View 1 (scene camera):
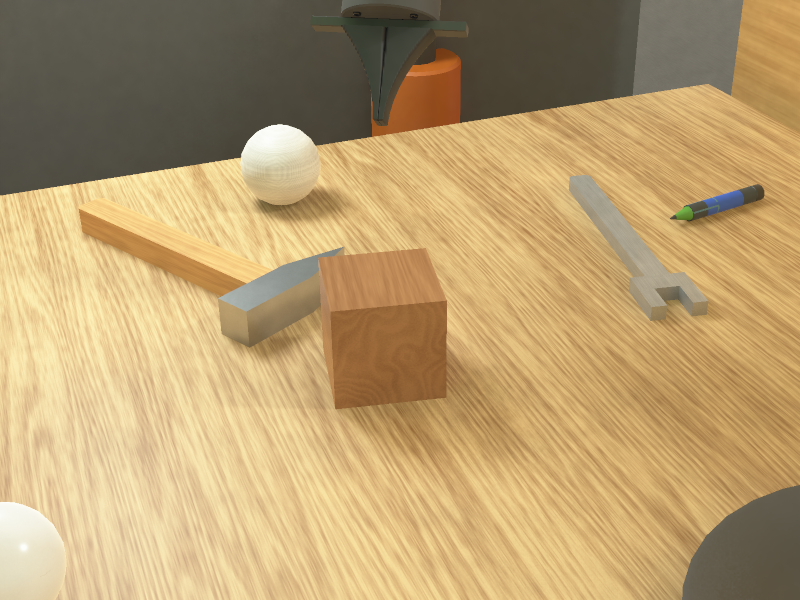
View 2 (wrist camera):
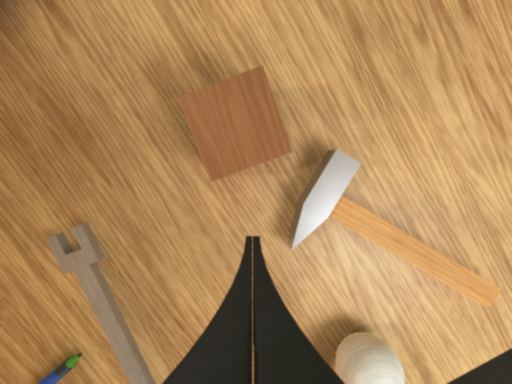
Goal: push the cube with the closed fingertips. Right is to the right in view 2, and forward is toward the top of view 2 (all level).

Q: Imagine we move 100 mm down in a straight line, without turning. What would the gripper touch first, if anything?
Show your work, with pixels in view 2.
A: Path of the gripper's tip: (252, 245) to (252, 207)
Height above the table: 133 mm to 33 mm
Nothing is in the way.
Answer: Nothing
